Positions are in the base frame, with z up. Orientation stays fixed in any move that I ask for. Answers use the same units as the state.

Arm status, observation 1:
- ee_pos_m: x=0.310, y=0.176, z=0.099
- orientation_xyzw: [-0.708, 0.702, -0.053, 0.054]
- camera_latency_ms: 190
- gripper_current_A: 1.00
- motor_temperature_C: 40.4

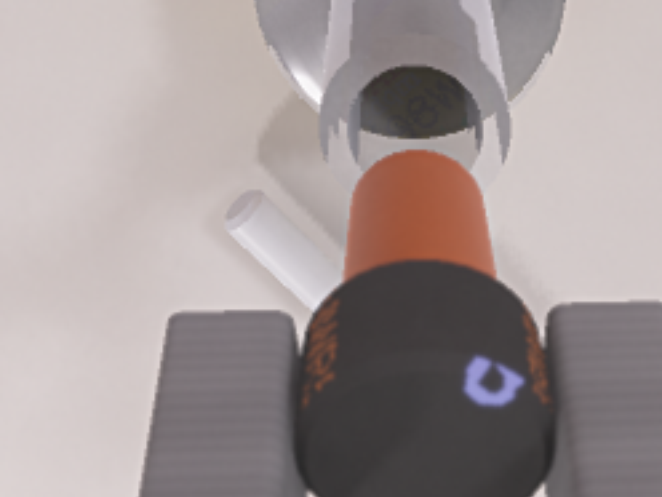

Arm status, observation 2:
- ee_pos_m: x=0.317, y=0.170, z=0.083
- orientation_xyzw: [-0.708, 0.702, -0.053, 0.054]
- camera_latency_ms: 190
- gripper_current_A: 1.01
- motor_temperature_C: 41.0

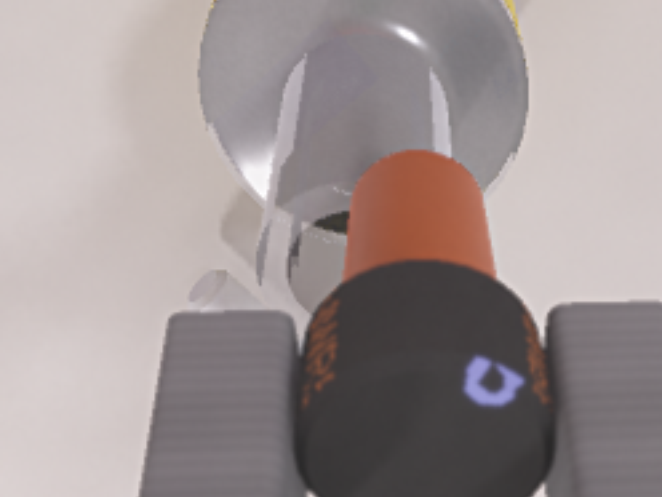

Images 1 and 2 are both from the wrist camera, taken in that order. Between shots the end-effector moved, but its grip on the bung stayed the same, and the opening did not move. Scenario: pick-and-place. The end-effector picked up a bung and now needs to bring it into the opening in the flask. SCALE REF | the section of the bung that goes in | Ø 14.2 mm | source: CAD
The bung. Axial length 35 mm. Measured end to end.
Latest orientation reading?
[-0.708, 0.702, -0.053, 0.054]

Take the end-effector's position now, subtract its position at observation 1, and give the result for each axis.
x=0.007, y=-0.006, z=-0.016
